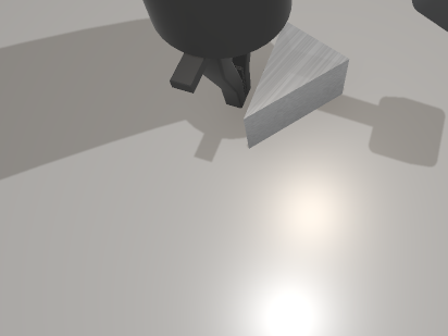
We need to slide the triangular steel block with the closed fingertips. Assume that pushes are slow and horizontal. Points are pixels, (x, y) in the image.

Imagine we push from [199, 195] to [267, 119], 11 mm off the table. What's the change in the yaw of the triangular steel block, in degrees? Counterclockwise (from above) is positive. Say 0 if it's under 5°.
0
